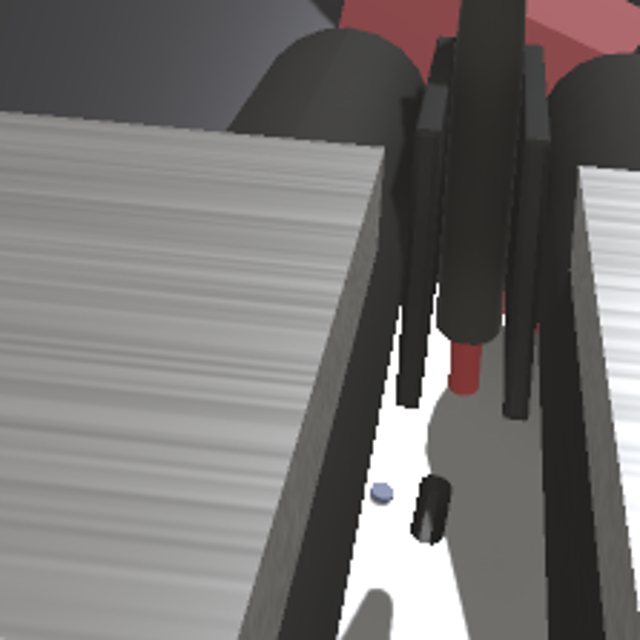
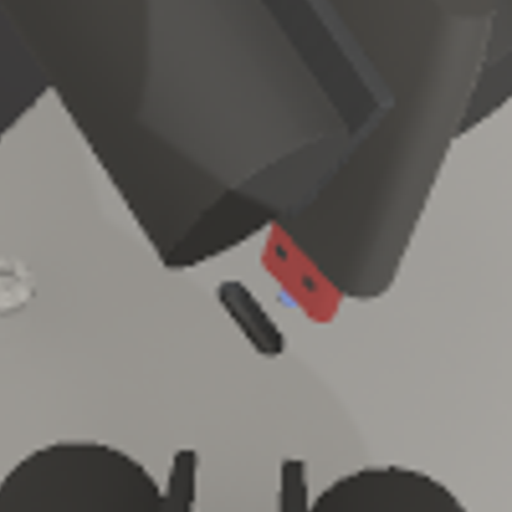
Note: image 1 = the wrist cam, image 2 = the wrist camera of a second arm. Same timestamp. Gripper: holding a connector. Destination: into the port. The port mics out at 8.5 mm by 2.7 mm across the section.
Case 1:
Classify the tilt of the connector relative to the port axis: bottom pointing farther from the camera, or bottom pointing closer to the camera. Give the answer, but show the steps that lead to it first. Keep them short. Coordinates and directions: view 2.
If it were straight, the connector would be seen about 34° from end-on
It's seen about 41° from end-on
Its upper end leans 41 - 34 = 7° farther from the camera, so its bottom points closer to the camera
=> closer

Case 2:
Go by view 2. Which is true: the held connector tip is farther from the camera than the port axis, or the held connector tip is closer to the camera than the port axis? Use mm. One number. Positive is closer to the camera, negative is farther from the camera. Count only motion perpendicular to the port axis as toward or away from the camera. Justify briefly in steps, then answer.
View 2: bottom at [297, 287], port at [250, 318]
View 1: bottom at [464, 366], port at [431, 509]
Let g be the gap along the axis, d the offset away from view 2's camera, and s the offset to the right in view 2
s ≈ 3.4 mm
In view 2 it looks 3.0 mm out along the axis: 0.54 g + 0.84 d - 0.02 s = 3.0
In view 1 it looks 11.3 mm out along the axis: 0.78 g - 0.49 d + 0.4 s = 11.3
Solving: g = 10.7 mm, d = -3.2 mm
=> +3.2

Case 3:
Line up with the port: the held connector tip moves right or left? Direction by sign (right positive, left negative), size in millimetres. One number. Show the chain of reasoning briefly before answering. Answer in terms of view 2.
Bottom at [297, 287], port at [250, 318]
Gap along the axis ≈ 10.7 mm
Pushed straight in, it lands at [284, 356]
Its miss has a component of 39.7 px right
Scale that way ≈ 11.59 px/mm
Offset = 39.7 / 11.59 = 3.4 mm
=> -3.4

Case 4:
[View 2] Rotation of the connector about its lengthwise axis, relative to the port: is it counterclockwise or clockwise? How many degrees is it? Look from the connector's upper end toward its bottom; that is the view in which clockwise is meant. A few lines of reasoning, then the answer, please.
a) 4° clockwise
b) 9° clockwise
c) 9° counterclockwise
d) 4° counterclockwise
Across its bottom, its midline runs from [266, 253] to [328, 323]
Matched to the port, that would run from [269, 252] to [325, 324]
So it's rolled about 4° counterclockwise
=> d

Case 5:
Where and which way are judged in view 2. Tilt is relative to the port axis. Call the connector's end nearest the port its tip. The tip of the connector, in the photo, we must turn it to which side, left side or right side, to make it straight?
right

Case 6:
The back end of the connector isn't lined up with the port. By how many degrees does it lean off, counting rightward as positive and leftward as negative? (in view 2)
+7°
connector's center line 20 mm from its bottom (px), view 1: [481, 150]
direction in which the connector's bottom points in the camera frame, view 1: [-0.04, 0.94, 0.34]
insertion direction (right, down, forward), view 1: [-0.20, 0.91, 0.35]
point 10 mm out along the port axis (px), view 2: [260, 252]
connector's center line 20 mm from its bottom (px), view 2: [358, 119]
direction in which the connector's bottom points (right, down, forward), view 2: [-0.14, 0.63, 0.76]
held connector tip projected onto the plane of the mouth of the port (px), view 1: [435, 470]
